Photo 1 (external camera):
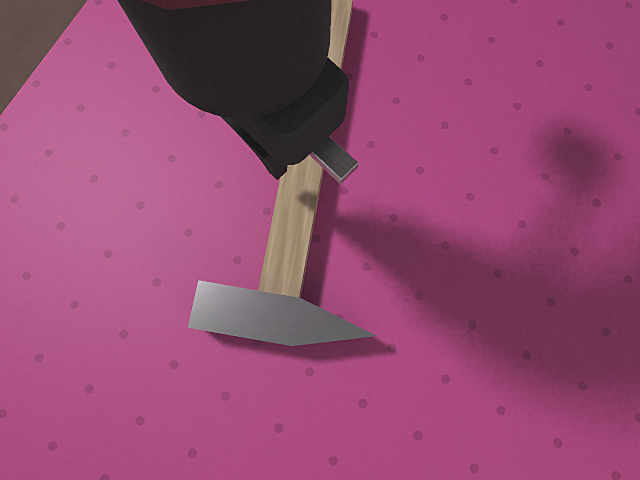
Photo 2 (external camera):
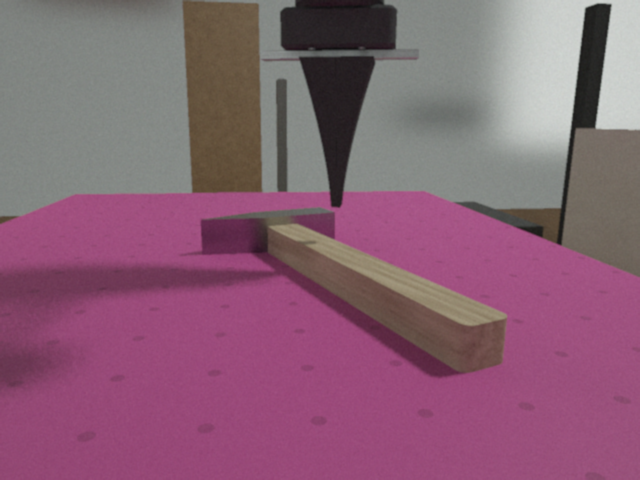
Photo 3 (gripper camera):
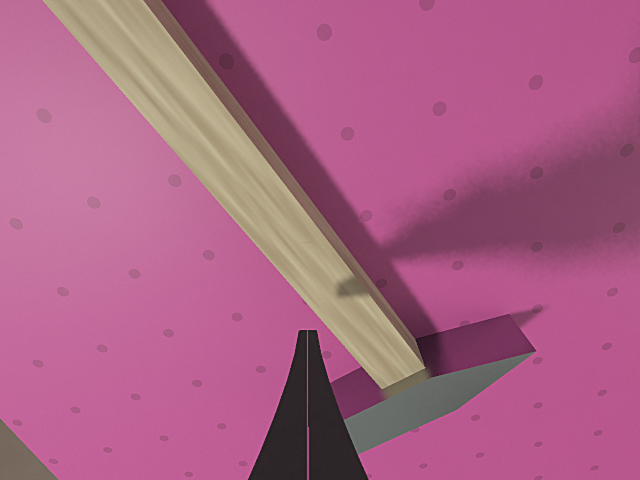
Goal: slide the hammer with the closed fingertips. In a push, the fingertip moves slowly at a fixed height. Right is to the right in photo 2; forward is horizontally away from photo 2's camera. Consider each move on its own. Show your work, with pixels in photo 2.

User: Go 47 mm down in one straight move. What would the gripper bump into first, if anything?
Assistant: Path of the gripper's tip: [336, 206] to [335, 267]
Height above the table: 50 mm to 3 mm
After 28 mm, a finger hits the hammer at [336, 241].
Answer: The hammer

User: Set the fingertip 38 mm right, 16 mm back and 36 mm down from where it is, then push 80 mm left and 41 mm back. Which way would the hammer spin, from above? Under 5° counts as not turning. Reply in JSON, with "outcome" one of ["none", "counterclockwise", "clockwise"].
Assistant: Center of mass: [286, 233]
Path: [387, 258] to [274, 274]
Looking along the push, its line passes 107 mm left of the center of mass.
Pushing on the left turns it clockwise.
Answer: {"outcome": "clockwise"}

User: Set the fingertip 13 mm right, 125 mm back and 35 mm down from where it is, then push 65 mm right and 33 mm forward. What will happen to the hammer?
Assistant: Center of mass: [286, 233]
Path: [368, 311] to [472, 291]
Looking along the push, its line passes 193 mm right of the center of mass.
Pushing on the right turns it counterclockwise.
Answer: It slides, and turns counterclockwise by about 15° (seen from above).

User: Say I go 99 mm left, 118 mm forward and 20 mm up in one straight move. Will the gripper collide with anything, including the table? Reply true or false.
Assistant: Path of the gripper's tip: [336, 206] to [231, 166]
Height above the table: 50 mm to 70 mm
Nothing is in the way.
Answer: false

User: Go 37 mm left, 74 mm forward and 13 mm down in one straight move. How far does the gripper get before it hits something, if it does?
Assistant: Path of the gripper's tip: [336, 206] to [292, 207]
Height above the table: 50 mm to 38 mm
Nothing is in the way.
Answer: All the way

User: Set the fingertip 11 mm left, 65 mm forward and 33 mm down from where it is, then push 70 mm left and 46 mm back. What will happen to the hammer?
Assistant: Center of mass: [286, 233]
Path: [321, 230] to [235, 242]
Looking along the push, its line passes 15 mm left of the center of mass.
Pushing on the left turns it clockwise.
Answer: It slides, and turns clockwise by about 50° (seen from above).

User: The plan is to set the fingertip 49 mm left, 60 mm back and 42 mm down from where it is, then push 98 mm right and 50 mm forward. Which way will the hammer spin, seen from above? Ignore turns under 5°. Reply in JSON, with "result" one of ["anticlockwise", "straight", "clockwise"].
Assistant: Center of mass: [286, 233]
Path: [263, 285] to [400, 265]
Looking along the push, its line passes 107 mm right of the center of mass.
Pushing on the right turns it counterclockwise.
Answer: {"result": "anticlockwise"}

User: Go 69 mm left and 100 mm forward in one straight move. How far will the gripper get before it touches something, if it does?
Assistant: Path of the gripper's tip: [336, 206] to [260, 189]
Height above the table: 50 mm to 50 mm
Nothing is in the way.
Answer: All the way
